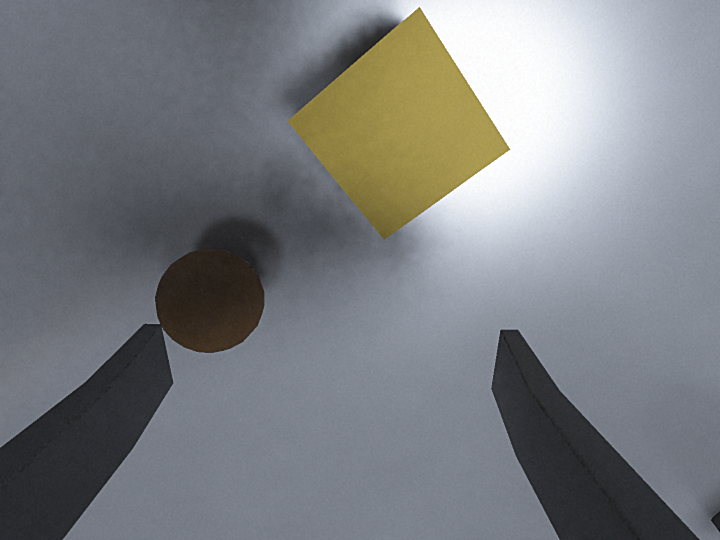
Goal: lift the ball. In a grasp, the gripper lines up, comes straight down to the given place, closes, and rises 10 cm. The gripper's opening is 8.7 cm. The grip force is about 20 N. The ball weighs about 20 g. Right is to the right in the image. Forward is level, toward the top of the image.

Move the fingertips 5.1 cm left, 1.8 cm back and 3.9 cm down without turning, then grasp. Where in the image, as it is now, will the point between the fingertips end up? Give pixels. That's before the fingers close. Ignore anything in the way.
[201, 331]

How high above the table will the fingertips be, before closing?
3.6 cm

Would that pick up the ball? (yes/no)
no

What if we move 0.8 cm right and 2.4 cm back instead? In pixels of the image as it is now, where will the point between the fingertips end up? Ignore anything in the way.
[362, 428]

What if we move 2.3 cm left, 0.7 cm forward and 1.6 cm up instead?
[222, 370]

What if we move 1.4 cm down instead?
[334, 329]

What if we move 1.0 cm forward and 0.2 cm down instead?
[329, 320]
